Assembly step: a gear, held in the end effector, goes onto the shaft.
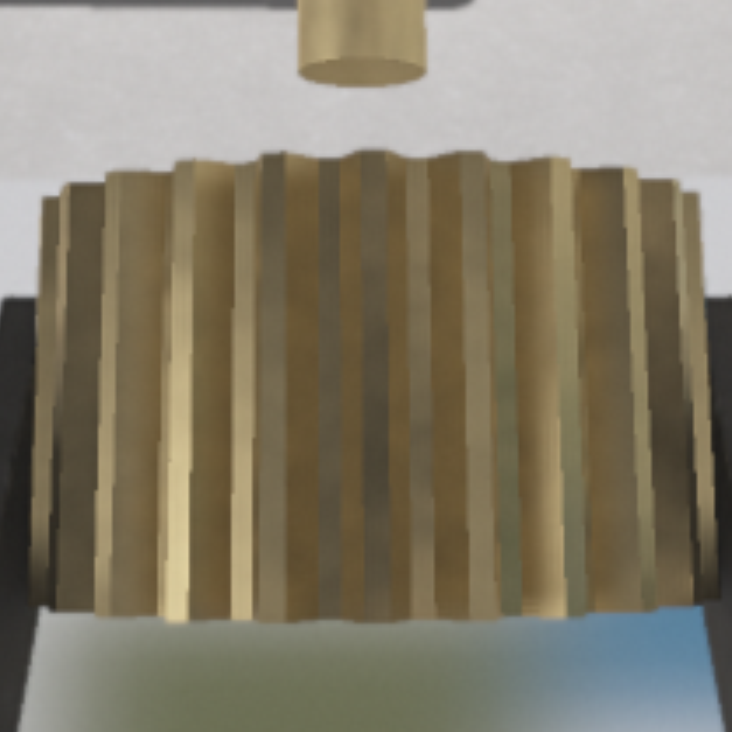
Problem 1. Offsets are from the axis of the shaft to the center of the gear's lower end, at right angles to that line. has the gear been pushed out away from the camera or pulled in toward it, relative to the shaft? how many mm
pushed out away from the camera, 5.2 mm
